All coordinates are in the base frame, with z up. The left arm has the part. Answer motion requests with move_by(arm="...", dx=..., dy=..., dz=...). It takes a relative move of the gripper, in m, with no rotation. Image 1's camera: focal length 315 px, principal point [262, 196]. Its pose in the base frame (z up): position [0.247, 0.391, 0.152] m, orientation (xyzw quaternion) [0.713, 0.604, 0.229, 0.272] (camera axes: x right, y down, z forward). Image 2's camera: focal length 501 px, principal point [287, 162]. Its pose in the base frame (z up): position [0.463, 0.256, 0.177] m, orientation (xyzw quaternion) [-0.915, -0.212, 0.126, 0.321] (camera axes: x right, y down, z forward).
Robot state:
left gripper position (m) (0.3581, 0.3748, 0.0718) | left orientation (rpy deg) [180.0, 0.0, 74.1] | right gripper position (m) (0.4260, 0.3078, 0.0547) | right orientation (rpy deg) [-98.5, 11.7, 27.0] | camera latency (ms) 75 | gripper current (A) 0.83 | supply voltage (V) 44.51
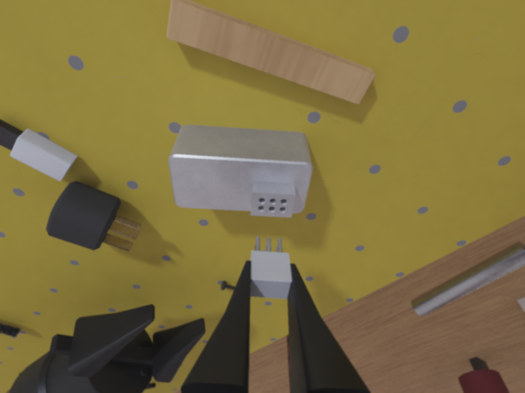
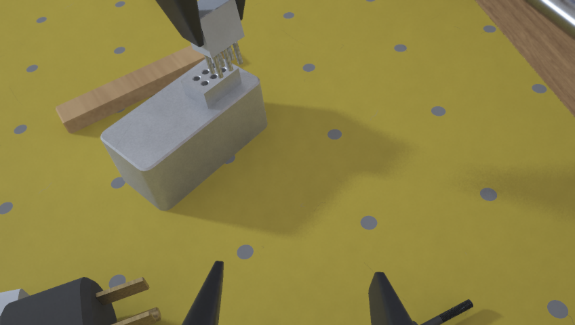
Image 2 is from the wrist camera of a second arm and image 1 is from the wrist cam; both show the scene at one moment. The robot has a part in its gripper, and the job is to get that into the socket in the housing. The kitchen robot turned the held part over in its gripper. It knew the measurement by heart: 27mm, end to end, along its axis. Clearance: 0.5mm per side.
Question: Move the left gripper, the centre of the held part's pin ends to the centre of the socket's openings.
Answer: move_by(arm="left", dx=-0.0137, dy=0.0043, dz=-0.0107)
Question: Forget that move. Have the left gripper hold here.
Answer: move_by(arm="left", dx=0.0000, dy=0.0000, dz=0.0000)
